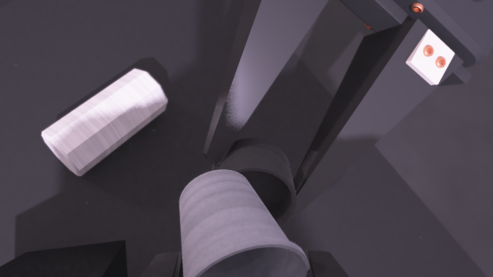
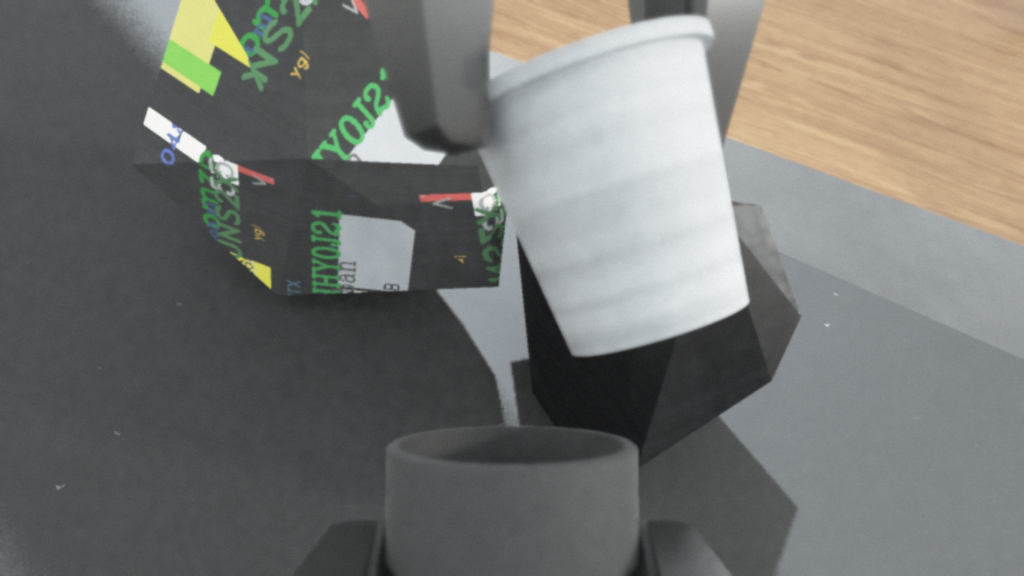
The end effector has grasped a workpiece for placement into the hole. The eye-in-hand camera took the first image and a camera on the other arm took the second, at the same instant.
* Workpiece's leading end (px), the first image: (215, 198)
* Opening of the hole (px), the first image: (252, 204)
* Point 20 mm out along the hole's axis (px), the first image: (254, 241)
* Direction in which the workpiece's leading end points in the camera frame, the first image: [-0.30, -0.56, 0.77]
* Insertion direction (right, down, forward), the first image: [-0.01, -0.47, 0.88]
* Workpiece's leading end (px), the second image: (658, 326)
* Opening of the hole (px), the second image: (512, 443)
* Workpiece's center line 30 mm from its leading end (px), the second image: (589, 108)
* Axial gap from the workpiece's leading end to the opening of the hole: 16 mm
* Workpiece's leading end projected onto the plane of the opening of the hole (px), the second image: (659, 448)
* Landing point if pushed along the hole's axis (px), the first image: (218, 171)
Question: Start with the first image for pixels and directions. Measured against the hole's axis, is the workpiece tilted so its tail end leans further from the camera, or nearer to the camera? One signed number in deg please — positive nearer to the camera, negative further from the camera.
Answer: -7.6
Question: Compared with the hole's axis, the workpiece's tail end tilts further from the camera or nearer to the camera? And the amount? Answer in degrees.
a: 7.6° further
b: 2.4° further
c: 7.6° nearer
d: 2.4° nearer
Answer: a
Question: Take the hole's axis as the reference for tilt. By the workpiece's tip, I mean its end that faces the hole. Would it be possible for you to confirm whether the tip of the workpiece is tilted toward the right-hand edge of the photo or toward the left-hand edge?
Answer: It is tilted toward the left-hand edge.
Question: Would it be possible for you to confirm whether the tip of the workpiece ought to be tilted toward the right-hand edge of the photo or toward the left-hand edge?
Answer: It ought to be tilted toward the right-hand edge.
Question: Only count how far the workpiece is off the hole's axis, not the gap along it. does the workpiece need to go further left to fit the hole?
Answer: no
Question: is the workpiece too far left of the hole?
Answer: yes
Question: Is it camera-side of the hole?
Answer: Yes.
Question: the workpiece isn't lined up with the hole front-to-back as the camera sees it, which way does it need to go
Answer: back, away from the camera
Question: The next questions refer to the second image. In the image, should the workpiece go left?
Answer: Yes
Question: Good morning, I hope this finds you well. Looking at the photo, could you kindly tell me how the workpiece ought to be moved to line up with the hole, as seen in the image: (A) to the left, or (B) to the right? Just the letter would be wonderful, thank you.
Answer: A
